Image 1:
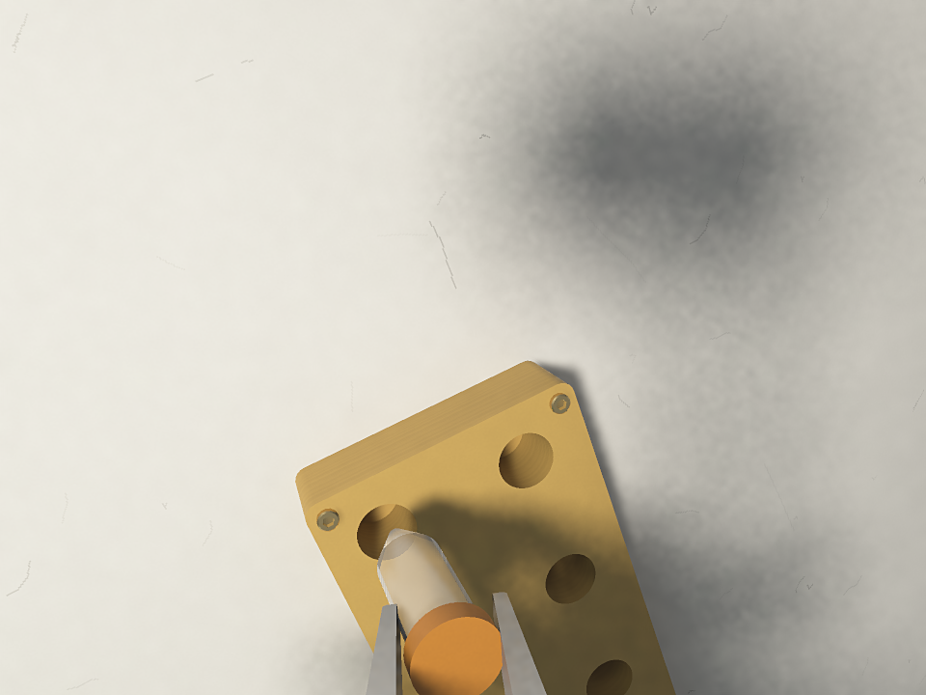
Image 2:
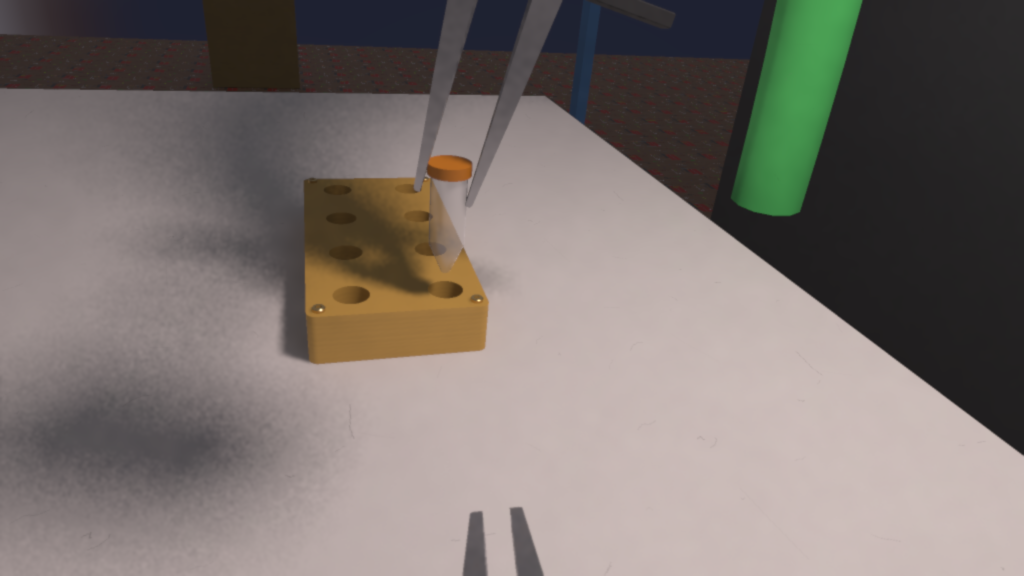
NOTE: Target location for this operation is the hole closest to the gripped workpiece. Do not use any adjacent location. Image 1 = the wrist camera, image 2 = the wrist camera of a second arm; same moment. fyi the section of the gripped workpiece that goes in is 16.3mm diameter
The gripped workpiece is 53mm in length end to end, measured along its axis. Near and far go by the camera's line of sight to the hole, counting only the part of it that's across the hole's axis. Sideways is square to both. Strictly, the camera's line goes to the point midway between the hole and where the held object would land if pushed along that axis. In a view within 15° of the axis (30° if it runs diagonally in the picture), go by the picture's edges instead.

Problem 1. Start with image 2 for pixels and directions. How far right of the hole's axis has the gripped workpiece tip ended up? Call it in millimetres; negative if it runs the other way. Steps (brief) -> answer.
Tip at (445, 270), hole at (445, 289)
Gap along the axis ≈ 13.3 mm
Pushed straight in, it lands at (444, 295)
Its miss has a component of 1.1 px left
Scale that way ≈ 2.09 px/mm
Offset = 1.1 / 2.09 = 0.5 mm
=> -0.5

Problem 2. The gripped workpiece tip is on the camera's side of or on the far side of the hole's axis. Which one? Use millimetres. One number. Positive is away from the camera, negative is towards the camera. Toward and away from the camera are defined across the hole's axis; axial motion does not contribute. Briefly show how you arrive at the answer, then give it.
Image 2: tip at (445, 270), hole at (445, 289)
Image 1: tip at (396, 535), hole at (387, 532)
Let g be the gap along the axis, d the offset away from image 2's camera, and s the offset to the right in image 2
s ≈ -0.5 mm
In image 2 it looks 8.6 mm out along the axis: 0.87 g + 0.49 d = 8.6
In image 1 it looks 1.8 mm out along the axis: 0.51 g + 0.85 d - 0.17 s = 1.8
Solving: g = 13.2 mm, d = -5.9 mm
=> -5.9

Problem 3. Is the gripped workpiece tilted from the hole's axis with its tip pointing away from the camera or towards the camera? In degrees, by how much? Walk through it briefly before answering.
If it were straight, the gripped workpiece would be seen about 62° from end-on
It's seen about 62° from end-on
Its rear end leans 62 - 62 = 0°
=> 0°
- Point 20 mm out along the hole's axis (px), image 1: (404, 568)
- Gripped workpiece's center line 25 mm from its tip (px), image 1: (421, 586)
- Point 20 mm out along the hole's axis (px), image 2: (447, 252)
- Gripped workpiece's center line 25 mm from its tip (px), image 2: (447, 221)
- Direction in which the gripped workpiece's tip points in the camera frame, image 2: [-0.09, 0.87, 0.48]
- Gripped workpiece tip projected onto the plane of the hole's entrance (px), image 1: (385, 513)

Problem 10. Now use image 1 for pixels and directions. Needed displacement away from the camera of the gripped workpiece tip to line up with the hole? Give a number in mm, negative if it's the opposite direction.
5.7

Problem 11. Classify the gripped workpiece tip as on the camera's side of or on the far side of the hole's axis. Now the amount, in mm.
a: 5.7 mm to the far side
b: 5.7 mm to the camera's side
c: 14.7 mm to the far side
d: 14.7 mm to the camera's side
b
